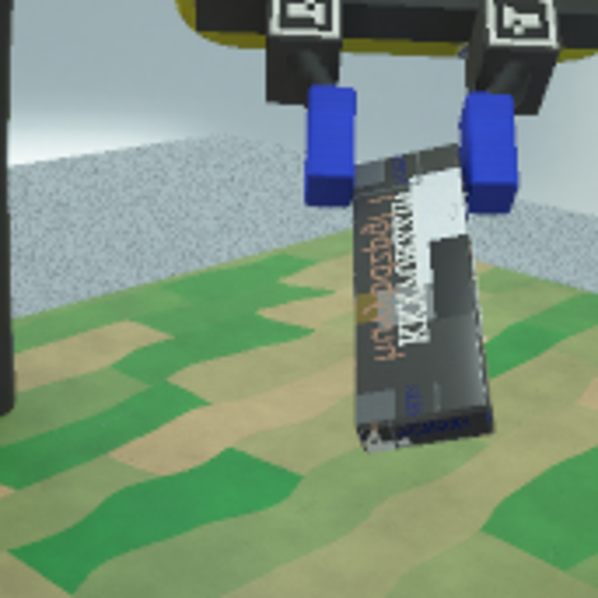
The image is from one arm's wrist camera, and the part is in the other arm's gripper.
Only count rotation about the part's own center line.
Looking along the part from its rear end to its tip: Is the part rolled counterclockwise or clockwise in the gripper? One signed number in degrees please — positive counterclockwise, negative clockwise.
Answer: -18
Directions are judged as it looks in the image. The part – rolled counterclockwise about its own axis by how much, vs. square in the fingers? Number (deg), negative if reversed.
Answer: 18
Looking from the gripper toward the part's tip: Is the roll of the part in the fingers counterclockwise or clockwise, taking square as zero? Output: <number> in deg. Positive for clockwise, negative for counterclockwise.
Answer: 18
